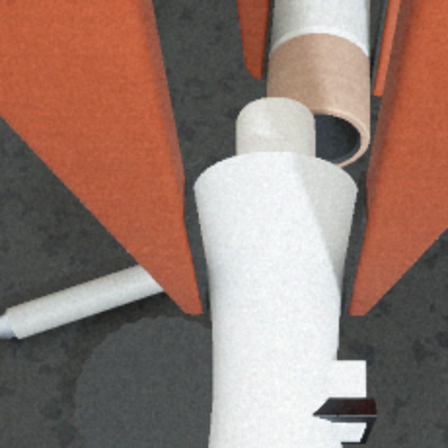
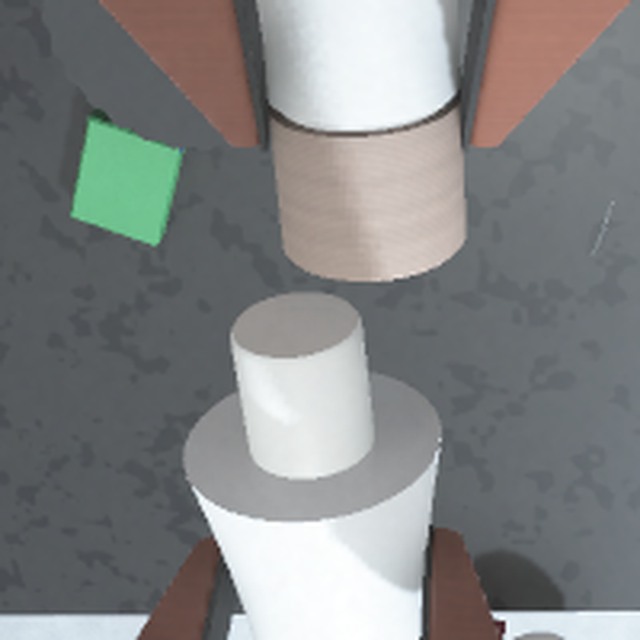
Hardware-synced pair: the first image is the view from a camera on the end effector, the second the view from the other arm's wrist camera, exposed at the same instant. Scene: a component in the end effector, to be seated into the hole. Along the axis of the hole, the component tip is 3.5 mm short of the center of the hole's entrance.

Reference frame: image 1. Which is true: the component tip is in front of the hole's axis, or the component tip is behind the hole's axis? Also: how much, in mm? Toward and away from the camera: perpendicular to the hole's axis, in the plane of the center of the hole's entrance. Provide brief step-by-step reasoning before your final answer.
Image 1: tip at [275, 120], hole at [317, 141]
Image 2: tip at [295, 324], hole at [374, 240]
Let g be the gap along the axis, d the offset away from image 1's camera, and s the offset to the right in image 1
s ≈ -7.2 mm
In image 1 it looks -3.3 mm out along the axis: 0.82 g + 0.57 d + 0.01 s = -3.3
In image 2 it looks 7.5 mm out along the axis: 0.9 g - 0.43 d + 0.05 s = 7.5
Solving: g = 3.6 mm, d = -10.8 mm
Answer: 10.8 mm in front

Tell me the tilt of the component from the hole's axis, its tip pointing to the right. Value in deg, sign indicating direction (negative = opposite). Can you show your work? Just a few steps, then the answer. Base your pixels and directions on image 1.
Tip at [275, 120]
50 mm back along its center line: [275, 411]
If it were straight, that would be at [266, 407]
The difference has a component of 8.4 px to the right
At about 6.55 px/mm, that's 8.4 / 6.55 = 1.3 mm
Its back end leans asin(1.3 / 50) = 1° that way, so its tip points to the left
Answer: -1

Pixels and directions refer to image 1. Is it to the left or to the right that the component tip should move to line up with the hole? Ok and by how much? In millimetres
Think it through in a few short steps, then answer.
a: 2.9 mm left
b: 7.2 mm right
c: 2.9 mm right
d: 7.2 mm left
Tip at [275, 120], hole at [317, 141]
Gap along the axis ≈ 3.5 mm
Pushed straight in, it lands at [276, 101]
Its miss has a component of 41.8 px to the left
Scale that way ≈ 5.8 px/mm
Offset = 41.8 / 5.8 = 7.2 mm
Answer: b

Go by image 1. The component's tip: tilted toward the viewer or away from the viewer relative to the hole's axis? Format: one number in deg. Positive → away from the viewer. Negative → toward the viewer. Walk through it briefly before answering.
If it were straight, the component would be seen about 54° from end-on
It's seen about 57° from end-on
Its back end leans 57 - 54 = 3° away from the viewer, so its tip points toward the viewer
Answer: -3
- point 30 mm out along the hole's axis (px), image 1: [314, 296]
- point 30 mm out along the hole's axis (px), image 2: [392, 481]
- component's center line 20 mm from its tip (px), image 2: [318, 486]
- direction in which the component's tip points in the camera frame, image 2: [-0.10, -0.83, -0.55]
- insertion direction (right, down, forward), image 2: [-0.07, -0.85, -0.52]
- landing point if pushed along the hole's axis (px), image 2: [291, 292]

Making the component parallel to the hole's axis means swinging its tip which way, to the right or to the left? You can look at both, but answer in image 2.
right

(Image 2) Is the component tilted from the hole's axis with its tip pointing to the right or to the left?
left
